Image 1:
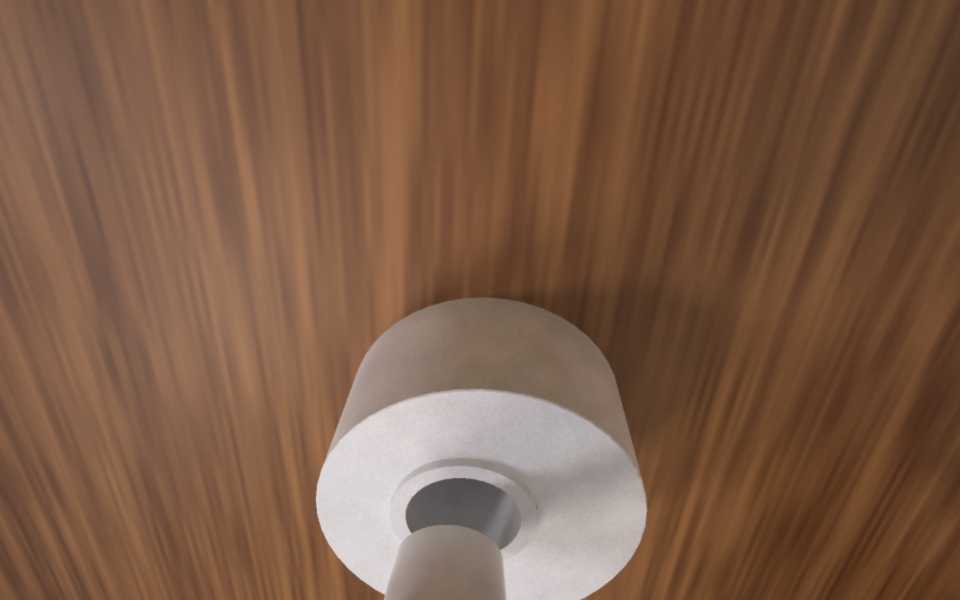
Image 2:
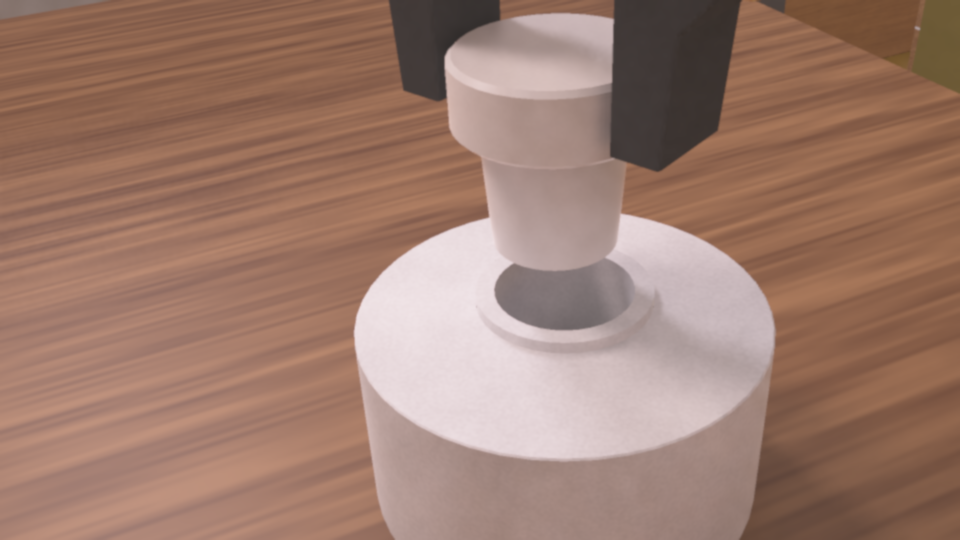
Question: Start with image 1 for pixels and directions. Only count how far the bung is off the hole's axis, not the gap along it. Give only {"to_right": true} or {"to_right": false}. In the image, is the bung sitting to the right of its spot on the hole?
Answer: {"to_right": false}
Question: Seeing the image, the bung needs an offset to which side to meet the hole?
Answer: The right
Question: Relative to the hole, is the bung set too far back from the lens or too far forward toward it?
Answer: Too far back from the lens, 0.8 mm.
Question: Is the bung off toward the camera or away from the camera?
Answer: away from the camera
